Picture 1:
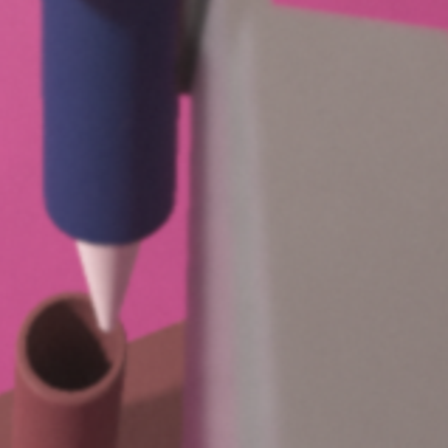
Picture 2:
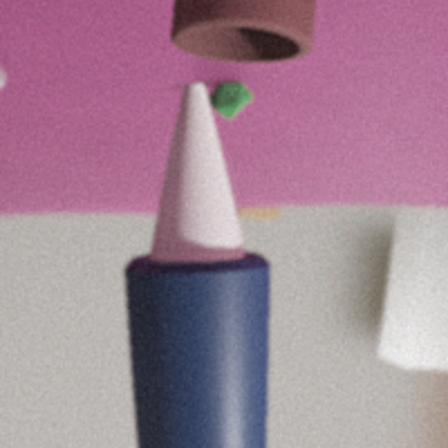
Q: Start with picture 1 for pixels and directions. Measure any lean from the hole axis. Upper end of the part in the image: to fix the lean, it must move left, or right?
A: right
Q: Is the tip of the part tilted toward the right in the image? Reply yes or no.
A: yes
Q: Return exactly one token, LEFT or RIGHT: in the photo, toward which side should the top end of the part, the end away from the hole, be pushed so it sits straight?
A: RIGHT
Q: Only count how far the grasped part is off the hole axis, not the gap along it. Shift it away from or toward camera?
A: Away
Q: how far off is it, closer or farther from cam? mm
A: closer, 1 mm
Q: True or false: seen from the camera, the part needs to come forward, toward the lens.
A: False
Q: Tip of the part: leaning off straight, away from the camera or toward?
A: Toward
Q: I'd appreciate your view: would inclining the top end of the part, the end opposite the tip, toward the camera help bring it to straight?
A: Yes
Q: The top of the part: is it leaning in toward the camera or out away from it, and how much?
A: Out away from the camera, 6 degrees
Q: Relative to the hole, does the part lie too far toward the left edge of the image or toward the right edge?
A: It lies too far toward the right edge.
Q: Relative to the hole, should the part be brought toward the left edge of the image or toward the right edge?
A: It should be brought toward the left edge.
